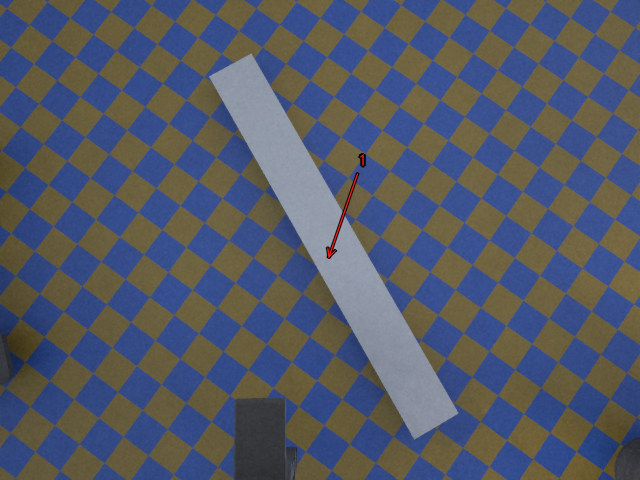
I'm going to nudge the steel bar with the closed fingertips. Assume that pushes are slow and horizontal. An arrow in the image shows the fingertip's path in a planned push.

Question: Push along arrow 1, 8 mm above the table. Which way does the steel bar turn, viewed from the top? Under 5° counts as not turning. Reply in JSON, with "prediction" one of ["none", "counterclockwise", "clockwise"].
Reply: {"prediction": "none"}
